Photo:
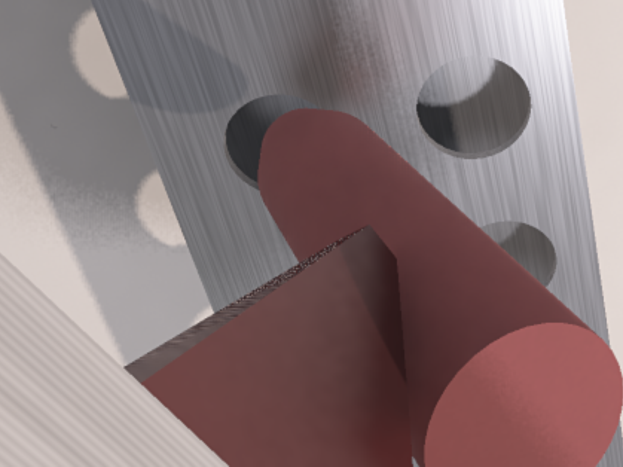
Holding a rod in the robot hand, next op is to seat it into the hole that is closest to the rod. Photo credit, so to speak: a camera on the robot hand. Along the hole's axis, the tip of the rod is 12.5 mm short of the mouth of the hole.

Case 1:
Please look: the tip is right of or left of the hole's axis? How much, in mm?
3.8 mm right
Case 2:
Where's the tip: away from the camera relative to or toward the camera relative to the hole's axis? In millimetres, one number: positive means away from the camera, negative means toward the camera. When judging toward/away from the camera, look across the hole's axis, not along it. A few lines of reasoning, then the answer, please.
Tip at (302, 148), hole at (282, 146)
Gap along the axis ≈ 12.5 mm
Pushed straight in, it lands at (308, 116)
Its miss has a component of 34.1 px toward the camera
Scale that way ≈ 4.5 px/mm
Offset = 34.1 / 4.5 = 7.6 mm
So: -7.6
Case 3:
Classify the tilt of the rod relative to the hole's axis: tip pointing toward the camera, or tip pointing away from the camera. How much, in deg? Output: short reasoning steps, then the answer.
Tip at (302, 148)
50 mm back along its center line: (397, 264)
If it were straight, that would be at (269, 333)
The difference has a component of 71.0 px toward the camera
At about 6.13 px/mm, that's 71.0 / 6.13 = 11.6 mm
Its rear end leans asin(11.6 / 50) = 13° that way, so its tip points away from the camera
So: 13° away
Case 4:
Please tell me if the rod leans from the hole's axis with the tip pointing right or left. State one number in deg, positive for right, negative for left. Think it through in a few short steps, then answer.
Tip at (302, 148)
50 mm back along its center line: (397, 264)
If it were straight, that would be at (269, 333)
The difference has a component of 111.5 px right
At about 7.6 px/mm, that's 111.5 / 7.6 = 14.7 mm
Its rear end leans asin(14.7 / 50) = 17° that way, so its tip points left
So: -17
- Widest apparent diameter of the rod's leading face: 84 px
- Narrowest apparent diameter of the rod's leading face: 76 px
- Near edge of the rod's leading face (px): (308, 108)
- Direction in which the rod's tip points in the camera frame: [-0.41, -0.27, 0.87]
